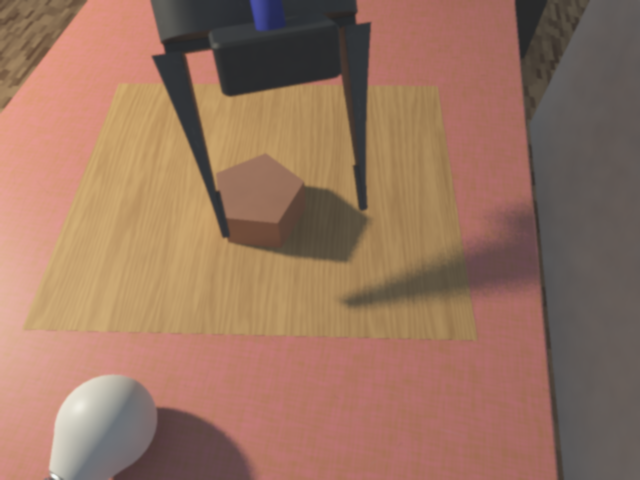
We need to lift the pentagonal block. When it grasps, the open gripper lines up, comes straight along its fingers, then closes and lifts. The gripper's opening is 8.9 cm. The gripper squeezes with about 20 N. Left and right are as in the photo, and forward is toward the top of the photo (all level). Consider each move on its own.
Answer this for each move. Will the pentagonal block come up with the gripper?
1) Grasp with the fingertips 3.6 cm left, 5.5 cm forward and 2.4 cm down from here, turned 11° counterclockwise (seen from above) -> Yes
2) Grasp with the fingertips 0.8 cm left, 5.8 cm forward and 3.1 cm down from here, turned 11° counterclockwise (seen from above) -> No
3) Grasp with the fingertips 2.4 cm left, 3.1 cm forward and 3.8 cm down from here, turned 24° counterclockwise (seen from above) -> Yes
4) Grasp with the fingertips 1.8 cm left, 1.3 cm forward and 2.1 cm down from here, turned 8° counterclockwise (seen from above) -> No
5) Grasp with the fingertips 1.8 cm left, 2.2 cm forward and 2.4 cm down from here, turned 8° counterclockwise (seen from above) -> No
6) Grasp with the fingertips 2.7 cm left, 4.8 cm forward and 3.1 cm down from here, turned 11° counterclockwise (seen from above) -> Yes
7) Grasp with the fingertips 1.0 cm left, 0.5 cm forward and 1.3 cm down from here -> No
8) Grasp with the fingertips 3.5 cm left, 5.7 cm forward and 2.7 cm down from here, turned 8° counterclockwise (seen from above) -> Yes
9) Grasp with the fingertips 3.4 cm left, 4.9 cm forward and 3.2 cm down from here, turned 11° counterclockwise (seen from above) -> Yes
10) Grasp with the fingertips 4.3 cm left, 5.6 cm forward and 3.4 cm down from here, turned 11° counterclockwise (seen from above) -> Yes
